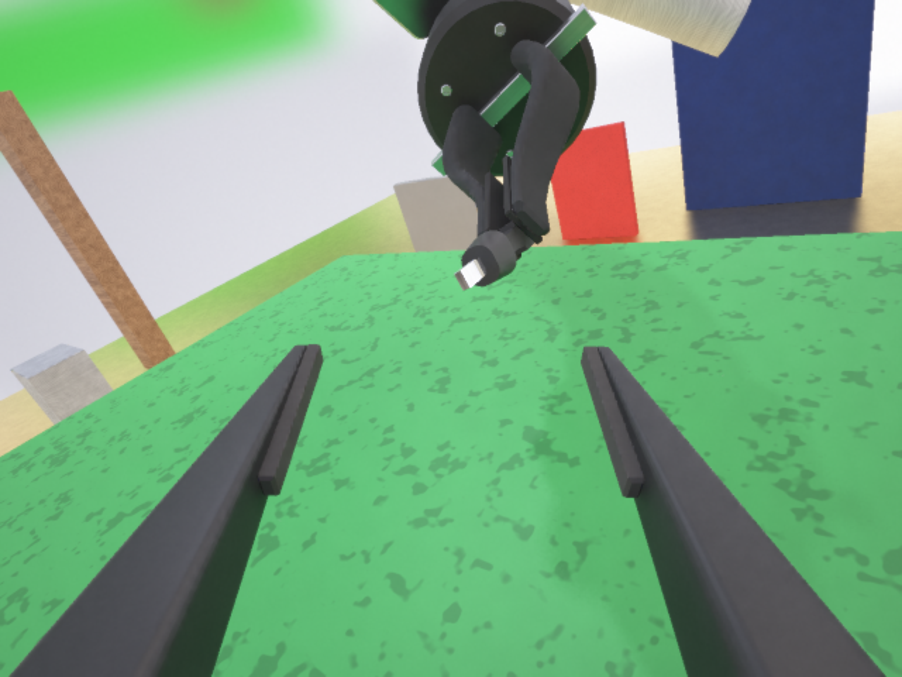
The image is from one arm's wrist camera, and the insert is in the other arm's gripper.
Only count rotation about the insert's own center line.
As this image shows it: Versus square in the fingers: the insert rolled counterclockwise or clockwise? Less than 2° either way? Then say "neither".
Clockwise

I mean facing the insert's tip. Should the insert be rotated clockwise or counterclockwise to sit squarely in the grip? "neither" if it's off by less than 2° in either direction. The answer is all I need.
Counterclockwise
